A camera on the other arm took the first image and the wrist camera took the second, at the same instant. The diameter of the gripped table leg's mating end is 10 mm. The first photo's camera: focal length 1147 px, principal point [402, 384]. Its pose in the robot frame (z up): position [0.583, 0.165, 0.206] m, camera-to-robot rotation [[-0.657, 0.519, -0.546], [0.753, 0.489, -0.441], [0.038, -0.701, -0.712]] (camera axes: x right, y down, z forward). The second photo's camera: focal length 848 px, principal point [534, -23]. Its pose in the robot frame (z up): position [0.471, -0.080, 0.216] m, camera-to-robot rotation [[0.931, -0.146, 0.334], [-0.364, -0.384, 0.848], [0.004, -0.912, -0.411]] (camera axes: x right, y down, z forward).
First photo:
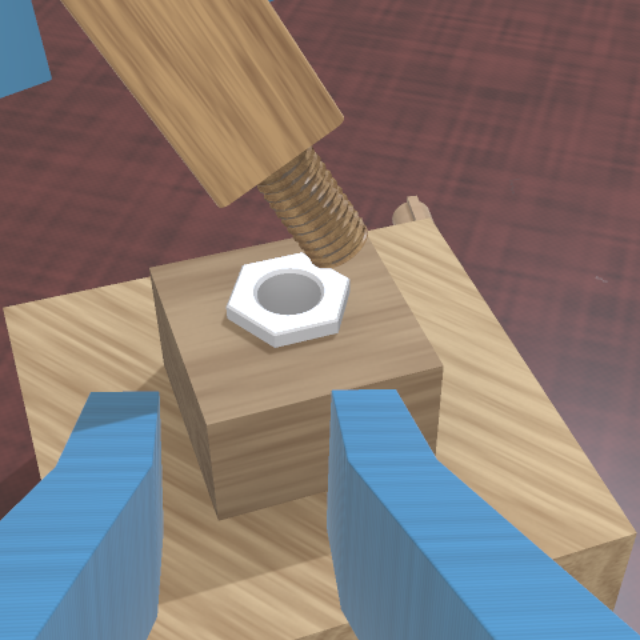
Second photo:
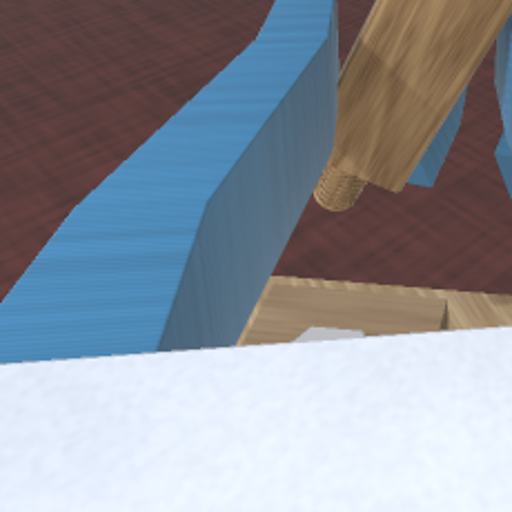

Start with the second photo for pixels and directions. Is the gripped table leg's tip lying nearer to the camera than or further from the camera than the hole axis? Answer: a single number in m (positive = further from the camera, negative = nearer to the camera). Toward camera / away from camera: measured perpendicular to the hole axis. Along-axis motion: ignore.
0.0210
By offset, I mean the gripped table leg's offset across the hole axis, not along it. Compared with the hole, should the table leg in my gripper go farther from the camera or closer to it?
It should go closer to the camera.
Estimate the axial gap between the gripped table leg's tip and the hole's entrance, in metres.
0.0262 m
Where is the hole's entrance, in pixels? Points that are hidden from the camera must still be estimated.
[321, 365]
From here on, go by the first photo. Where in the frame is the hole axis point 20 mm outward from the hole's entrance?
[285, 198]
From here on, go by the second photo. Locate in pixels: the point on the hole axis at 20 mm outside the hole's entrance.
[311, 290]
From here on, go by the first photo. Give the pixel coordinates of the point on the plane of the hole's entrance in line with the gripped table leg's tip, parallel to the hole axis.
[340, 371]
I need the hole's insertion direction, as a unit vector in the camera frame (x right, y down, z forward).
[-0.04, 0.70, 0.71]
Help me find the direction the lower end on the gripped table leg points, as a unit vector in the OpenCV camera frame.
[0.46, 0.63, 0.62]
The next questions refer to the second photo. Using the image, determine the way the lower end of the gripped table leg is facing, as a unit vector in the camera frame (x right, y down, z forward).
[-0.44, 0.69, 0.58]
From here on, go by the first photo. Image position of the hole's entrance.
[289, 291]
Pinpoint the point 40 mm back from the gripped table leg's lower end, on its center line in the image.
[183, 24]
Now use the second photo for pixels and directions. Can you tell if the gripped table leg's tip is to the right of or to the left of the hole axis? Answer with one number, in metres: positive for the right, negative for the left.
0.0070
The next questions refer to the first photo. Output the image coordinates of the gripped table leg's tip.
[340, 246]
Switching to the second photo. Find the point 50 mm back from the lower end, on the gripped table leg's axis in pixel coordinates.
[418, 43]
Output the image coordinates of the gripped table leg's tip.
[334, 192]
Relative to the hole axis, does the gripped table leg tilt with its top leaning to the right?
yes
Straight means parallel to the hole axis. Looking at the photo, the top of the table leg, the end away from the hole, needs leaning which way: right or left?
left
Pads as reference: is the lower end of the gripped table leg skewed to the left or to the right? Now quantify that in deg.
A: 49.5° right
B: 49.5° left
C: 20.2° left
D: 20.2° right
C
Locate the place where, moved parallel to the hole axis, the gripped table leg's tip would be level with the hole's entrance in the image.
[345, 285]
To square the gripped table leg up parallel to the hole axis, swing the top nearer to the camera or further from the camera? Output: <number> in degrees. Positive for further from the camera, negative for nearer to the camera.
22.7
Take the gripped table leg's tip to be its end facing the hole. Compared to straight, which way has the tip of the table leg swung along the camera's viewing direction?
Away from the camera
